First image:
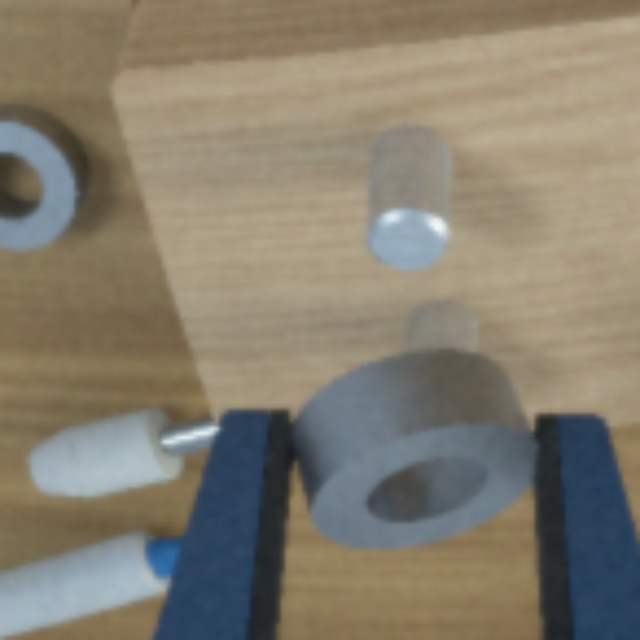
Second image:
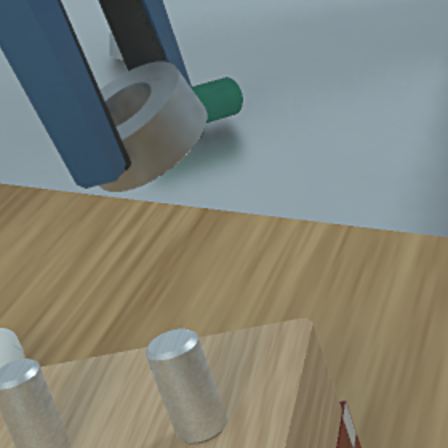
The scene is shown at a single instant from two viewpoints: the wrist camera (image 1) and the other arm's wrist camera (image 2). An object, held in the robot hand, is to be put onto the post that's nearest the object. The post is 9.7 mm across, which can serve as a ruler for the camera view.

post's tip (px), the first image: (407, 244)
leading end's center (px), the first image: (401, 414)
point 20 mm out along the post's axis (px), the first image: (405, 366)
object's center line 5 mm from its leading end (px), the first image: (415, 456)
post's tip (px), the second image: (170, 341)
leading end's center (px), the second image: (151, 146)
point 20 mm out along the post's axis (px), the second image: (132, 239)
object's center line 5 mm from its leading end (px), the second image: (134, 124)
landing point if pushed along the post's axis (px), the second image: (219, 335)
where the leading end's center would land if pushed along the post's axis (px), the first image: (406, 184)
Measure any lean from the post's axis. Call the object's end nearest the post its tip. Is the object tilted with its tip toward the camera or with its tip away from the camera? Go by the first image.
It's tilted 8.6° with its tip toward the camera.
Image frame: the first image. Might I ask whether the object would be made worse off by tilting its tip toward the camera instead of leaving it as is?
Yes
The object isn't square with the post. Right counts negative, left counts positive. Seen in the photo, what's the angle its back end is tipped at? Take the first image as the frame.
-16.5°
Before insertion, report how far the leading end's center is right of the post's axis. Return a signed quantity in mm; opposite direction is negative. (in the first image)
-0.3
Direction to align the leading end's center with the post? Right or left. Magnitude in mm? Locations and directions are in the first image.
right, 0.3 mm
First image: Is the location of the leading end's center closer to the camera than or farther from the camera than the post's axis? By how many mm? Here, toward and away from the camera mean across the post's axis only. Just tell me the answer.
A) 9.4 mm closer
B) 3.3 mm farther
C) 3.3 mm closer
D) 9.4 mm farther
A
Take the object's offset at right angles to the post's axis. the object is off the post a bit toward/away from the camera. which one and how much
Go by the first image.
toward, 9.4 mm
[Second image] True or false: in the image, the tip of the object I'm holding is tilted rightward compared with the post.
True
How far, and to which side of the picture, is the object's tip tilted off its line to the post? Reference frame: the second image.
15.4° to the right
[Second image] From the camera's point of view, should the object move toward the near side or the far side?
Toward the far side.
